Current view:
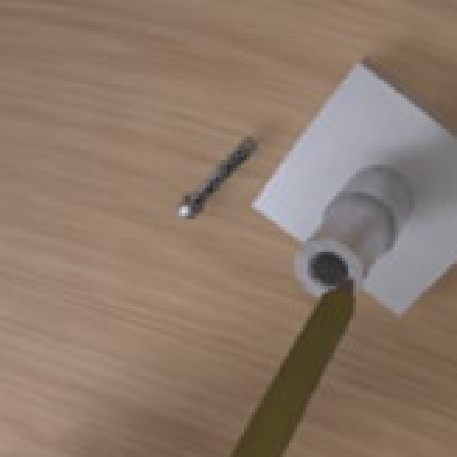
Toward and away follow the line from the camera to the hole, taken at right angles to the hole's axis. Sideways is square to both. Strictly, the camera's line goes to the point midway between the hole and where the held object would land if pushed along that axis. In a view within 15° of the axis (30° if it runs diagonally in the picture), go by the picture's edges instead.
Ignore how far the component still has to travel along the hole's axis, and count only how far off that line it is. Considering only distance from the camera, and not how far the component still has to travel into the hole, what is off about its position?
It is too close to the camera

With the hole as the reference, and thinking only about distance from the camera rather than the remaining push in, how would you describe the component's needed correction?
Further from the camera

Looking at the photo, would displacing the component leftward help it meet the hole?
Yes

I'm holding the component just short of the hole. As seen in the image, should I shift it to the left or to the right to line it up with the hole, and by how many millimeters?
To the left, 6.6 mm

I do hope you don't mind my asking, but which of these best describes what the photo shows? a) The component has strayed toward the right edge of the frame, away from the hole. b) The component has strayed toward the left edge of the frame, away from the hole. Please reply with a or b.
a
